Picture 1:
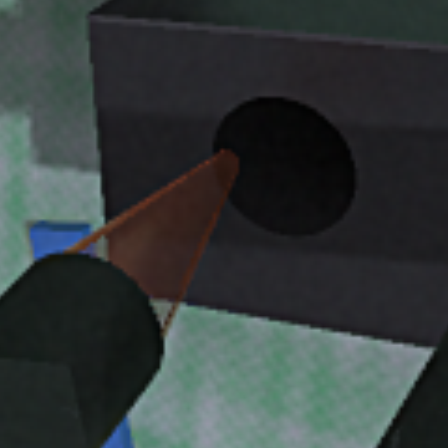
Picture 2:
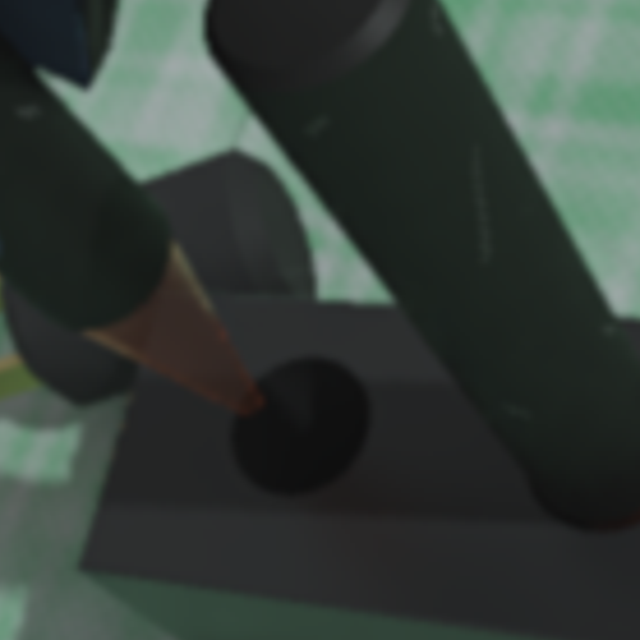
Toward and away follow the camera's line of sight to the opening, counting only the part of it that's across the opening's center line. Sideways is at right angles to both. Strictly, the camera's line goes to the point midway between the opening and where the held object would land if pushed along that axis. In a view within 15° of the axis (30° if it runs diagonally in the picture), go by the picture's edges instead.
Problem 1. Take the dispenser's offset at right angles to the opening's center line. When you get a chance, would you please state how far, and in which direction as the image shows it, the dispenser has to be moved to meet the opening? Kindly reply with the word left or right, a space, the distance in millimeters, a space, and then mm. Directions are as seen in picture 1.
right 4 mm
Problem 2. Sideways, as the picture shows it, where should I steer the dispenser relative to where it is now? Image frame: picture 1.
Further right
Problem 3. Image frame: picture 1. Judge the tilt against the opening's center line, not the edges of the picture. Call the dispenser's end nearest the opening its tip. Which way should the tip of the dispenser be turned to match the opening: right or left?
Right
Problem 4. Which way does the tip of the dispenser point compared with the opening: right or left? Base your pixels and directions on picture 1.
Left
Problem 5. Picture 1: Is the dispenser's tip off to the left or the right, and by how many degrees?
The left, 2°
